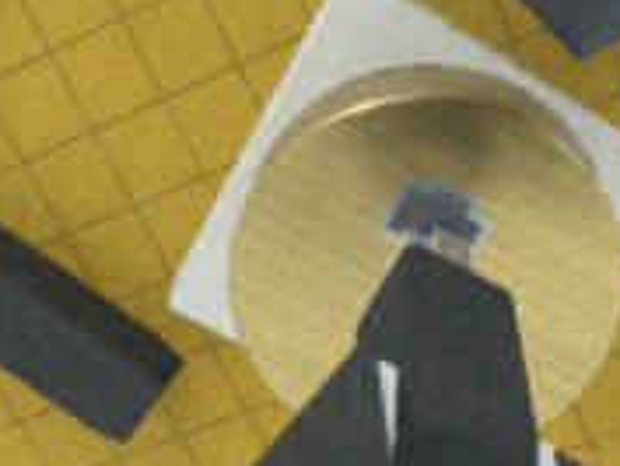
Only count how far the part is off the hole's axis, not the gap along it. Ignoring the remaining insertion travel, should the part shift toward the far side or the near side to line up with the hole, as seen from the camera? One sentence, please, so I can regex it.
It should shift toward the near side.

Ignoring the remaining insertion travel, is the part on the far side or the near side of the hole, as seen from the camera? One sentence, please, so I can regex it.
It is on the far side.

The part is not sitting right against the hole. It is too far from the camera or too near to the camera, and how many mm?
Too far from the camera, by 1.8 mm.
